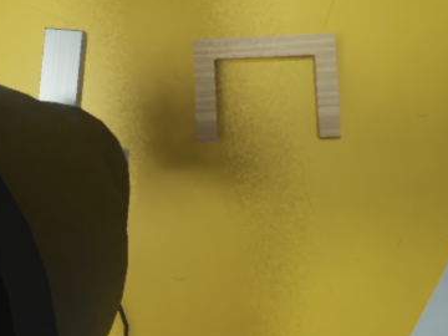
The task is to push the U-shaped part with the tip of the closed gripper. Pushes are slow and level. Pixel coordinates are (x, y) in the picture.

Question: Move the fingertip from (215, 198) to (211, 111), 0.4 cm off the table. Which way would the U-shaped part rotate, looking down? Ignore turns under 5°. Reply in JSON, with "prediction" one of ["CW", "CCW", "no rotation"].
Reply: {"prediction": "CW"}
